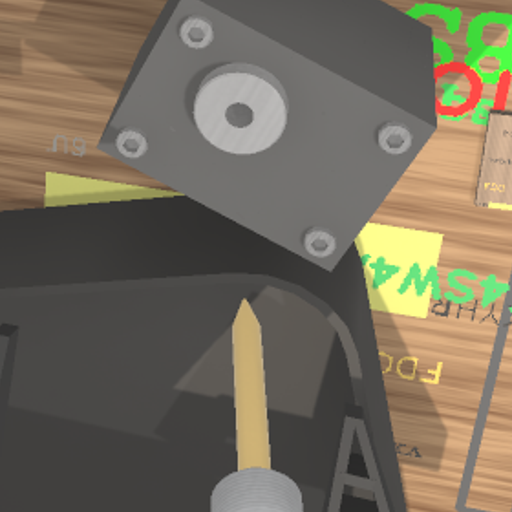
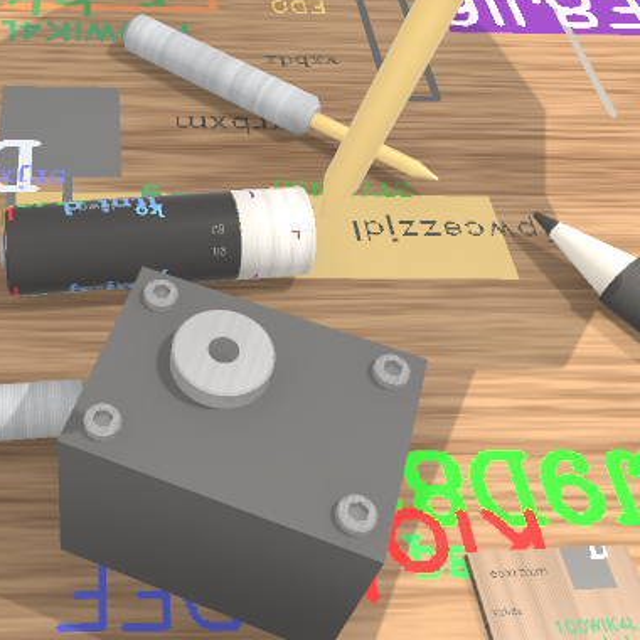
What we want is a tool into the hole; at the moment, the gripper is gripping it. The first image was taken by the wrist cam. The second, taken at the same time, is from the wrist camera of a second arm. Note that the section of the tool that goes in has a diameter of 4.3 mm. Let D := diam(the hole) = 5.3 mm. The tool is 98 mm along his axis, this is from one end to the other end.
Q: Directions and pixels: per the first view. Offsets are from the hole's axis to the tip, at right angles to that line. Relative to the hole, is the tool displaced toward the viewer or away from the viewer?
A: Away from the viewer
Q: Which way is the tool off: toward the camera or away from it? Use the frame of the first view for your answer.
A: Away from the camera, 7.4 mm.
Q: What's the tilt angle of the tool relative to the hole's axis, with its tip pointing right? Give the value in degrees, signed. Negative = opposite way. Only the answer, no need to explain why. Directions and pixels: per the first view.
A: -9
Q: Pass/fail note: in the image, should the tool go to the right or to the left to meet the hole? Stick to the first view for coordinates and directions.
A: To the left
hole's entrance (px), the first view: (239, 115)
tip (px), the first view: (244, 300)
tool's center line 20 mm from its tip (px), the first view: (250, 394)
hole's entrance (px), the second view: (223, 349)
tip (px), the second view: (322, 216)
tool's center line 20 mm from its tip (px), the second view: (386, 97)
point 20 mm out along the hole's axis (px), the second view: (239, 274)
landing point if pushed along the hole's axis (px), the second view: (270, 391)
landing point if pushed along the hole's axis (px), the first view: (271, 157)
